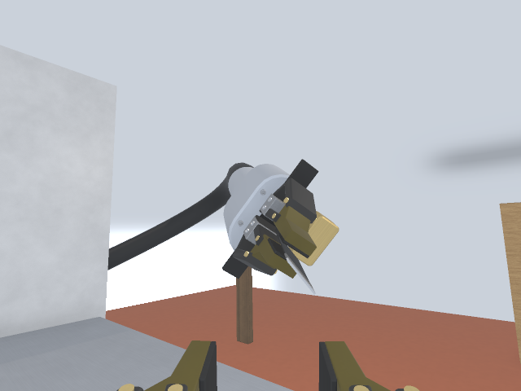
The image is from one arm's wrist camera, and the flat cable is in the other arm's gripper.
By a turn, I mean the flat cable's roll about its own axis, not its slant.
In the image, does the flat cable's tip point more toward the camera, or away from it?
toward
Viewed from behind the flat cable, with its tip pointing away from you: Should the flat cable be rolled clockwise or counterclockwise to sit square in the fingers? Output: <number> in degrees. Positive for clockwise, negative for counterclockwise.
17
